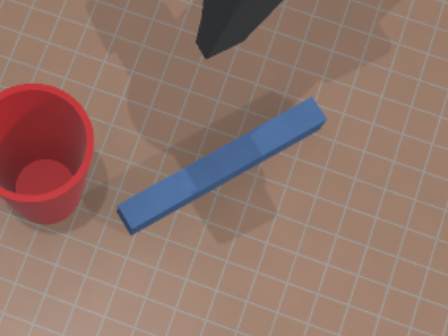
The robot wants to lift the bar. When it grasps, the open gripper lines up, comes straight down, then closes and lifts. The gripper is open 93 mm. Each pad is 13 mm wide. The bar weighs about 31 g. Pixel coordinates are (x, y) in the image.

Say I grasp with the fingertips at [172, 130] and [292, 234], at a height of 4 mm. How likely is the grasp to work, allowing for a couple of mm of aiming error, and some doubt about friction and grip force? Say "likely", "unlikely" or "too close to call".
likely
